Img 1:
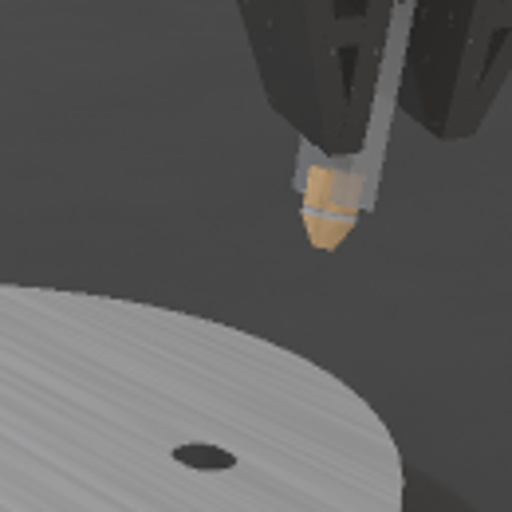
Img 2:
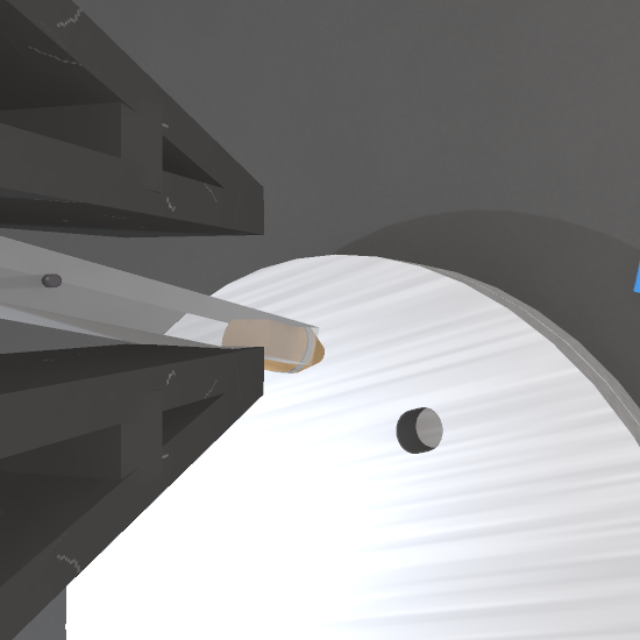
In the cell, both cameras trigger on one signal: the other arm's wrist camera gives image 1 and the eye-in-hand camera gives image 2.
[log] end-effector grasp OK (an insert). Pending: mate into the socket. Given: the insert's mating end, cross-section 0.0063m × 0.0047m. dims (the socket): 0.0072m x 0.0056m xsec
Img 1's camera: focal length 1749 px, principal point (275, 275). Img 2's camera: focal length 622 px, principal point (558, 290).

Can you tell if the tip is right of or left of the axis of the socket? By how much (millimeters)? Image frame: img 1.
11.3 mm right
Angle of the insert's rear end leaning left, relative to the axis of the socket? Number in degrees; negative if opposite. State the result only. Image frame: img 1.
-8
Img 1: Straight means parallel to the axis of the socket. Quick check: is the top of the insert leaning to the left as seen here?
No.
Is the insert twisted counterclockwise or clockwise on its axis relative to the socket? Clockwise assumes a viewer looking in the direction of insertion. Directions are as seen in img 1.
Clockwise
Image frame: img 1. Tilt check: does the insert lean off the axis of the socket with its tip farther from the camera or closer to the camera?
Closer
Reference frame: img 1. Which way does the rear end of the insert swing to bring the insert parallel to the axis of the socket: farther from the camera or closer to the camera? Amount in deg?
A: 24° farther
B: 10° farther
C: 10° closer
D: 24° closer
C
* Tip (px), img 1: (322, 247)
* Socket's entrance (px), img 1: (204, 457)
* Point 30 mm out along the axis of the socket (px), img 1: (212, 175)
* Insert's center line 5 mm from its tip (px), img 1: (331, 198)
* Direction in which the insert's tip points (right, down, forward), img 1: [-0.18, 0.98, 0.12]
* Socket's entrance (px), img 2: (418, 430)
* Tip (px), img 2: (315, 353)
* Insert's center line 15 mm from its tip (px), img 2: (164, 319)
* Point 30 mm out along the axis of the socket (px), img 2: (219, 480)
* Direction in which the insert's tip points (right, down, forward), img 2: [0.45, 0.27, 0.85]
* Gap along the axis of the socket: 22.5 mm
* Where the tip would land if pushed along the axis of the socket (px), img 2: (441, 348)
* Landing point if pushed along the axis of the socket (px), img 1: (312, 453)
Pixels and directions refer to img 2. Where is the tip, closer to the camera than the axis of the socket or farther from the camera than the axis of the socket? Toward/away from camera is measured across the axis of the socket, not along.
Closer
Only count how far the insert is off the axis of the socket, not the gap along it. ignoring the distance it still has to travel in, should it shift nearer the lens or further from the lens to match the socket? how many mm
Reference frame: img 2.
further from the lens, 5.1 mm
